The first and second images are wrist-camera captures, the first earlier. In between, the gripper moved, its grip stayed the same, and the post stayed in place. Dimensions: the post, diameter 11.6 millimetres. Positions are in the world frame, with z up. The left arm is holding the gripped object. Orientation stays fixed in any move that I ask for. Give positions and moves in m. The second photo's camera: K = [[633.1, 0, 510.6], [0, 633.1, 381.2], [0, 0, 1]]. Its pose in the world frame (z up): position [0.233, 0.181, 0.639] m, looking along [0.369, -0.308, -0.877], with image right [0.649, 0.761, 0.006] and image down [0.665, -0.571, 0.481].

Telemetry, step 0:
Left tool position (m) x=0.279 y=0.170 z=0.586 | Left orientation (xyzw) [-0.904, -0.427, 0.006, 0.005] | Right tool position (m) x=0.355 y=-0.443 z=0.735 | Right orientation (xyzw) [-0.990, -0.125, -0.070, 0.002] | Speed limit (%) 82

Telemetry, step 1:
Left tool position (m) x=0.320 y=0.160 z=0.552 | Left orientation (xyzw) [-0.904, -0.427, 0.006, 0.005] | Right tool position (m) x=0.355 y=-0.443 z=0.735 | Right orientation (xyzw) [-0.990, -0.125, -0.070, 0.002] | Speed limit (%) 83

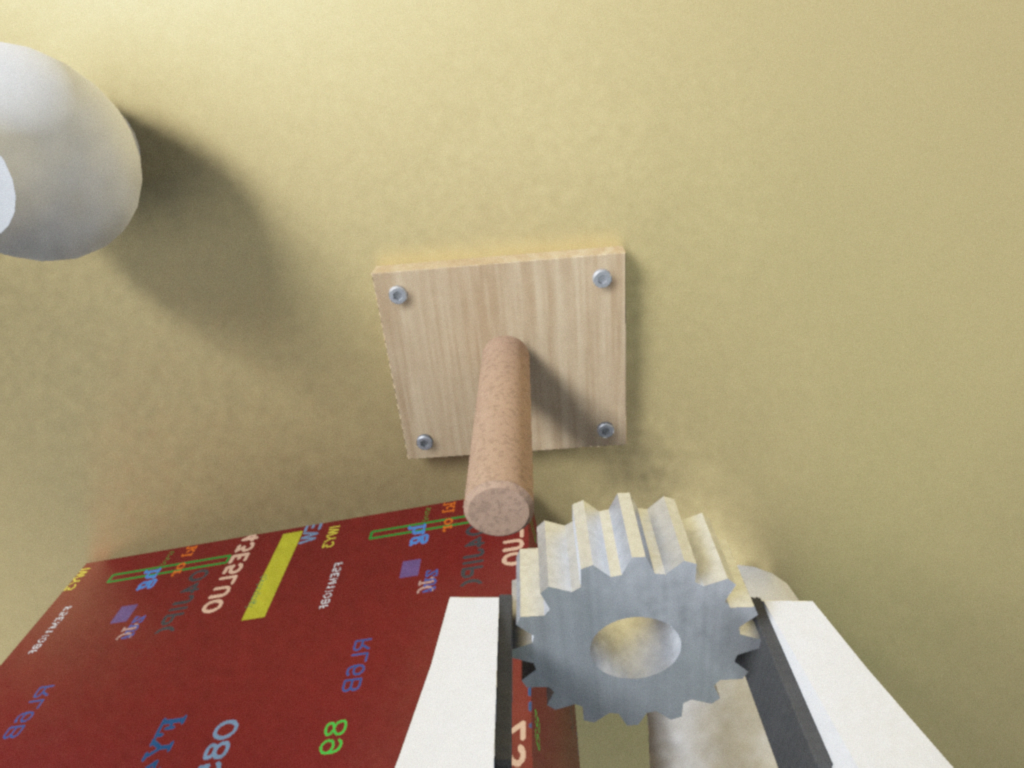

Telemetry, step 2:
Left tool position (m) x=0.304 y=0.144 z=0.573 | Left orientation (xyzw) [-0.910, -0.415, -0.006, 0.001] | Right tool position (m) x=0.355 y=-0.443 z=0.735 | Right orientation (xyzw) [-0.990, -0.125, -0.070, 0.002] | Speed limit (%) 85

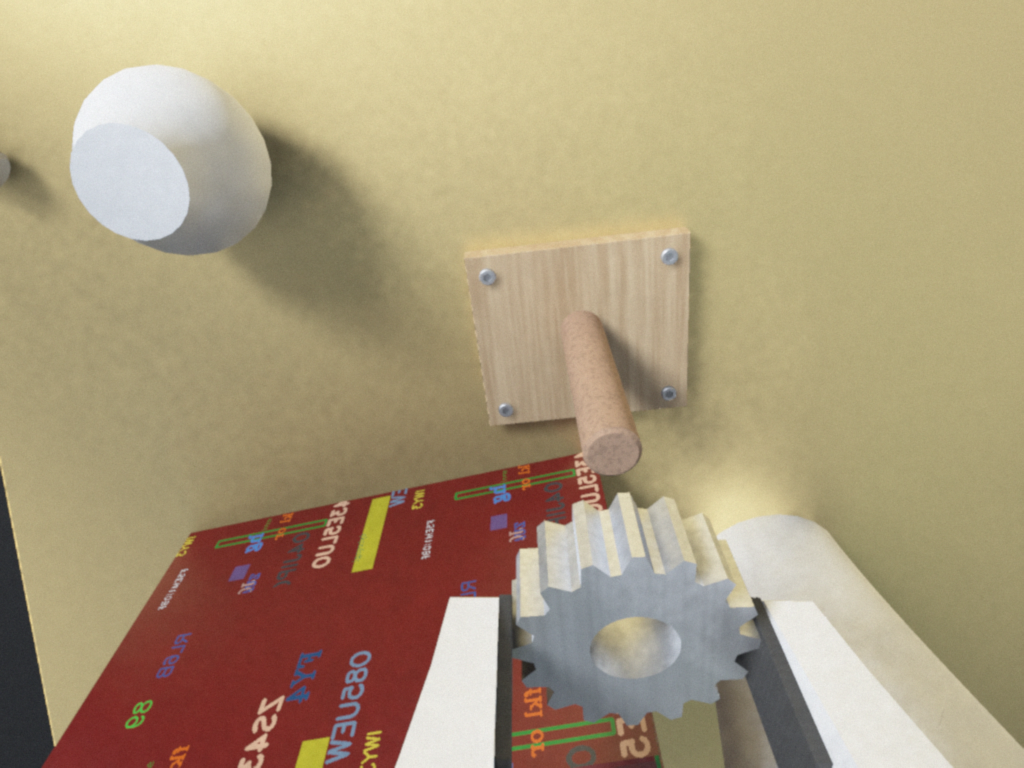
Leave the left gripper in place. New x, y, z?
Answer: x=0.304 y=0.144 z=0.573
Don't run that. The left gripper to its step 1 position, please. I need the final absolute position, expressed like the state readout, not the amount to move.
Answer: x=0.320 y=0.160 z=0.552
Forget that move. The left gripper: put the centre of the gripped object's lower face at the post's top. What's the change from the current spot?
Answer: x=-0.001 y=0.004 z=-0.029
